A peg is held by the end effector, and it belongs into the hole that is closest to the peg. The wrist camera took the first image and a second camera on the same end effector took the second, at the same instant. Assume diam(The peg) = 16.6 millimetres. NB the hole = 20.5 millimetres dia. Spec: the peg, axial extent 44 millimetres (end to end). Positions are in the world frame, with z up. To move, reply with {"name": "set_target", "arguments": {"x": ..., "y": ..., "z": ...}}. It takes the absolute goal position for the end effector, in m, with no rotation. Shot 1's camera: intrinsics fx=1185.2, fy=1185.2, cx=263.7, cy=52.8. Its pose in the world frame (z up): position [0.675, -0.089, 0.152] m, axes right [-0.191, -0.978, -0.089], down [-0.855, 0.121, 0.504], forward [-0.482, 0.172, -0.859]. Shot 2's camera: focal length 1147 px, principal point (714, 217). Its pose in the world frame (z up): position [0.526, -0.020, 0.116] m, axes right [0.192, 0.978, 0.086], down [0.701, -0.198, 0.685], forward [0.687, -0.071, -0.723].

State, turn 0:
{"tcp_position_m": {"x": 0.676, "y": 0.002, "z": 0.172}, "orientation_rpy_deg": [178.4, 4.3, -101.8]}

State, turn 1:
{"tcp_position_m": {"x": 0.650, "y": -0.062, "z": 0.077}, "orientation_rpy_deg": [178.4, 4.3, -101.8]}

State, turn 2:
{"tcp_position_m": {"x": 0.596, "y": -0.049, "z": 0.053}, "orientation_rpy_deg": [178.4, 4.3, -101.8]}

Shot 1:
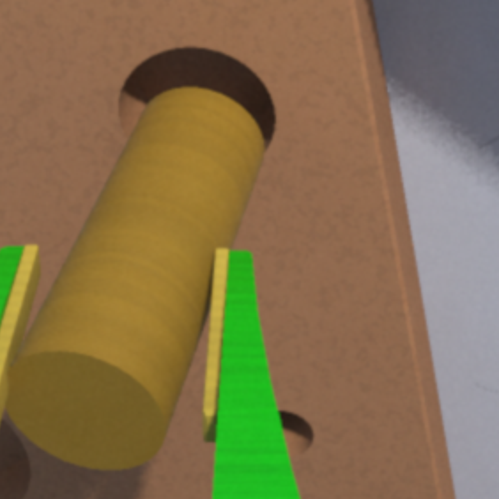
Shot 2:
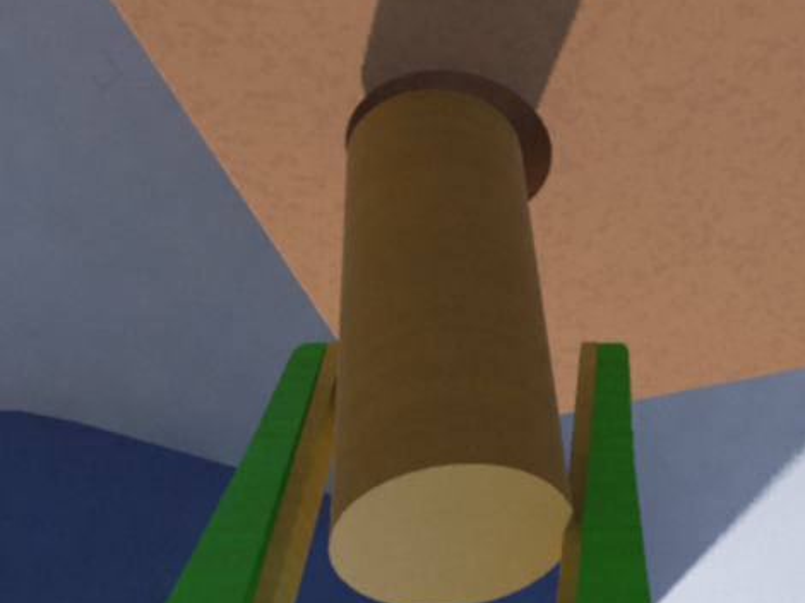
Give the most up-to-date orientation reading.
[178.4, 4.3, -101.8]
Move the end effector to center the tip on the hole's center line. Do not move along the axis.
{"name": "set_target", "arguments": {"x": 0.598, "y": -0.048, "z": 0.053}}
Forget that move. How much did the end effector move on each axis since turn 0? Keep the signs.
{"x": -0.080, "y": -0.051, "z": -0.119}
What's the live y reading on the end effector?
-0.049
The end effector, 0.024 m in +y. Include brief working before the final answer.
Now at {"x": 0.596, "y": -0.049, "z": 0.053}
Move by {"x": 0.000, "y": 0.024, "z": 0.000}
x: 0.596 + 0.000 = 0.596
y: -0.049 + 0.024 = -0.025
z: 0.053 + 0.000 = 0.053
So: {"name": "set_target", "arguments": {"x": 0.596, "y": -0.025, "z": 0.053}}
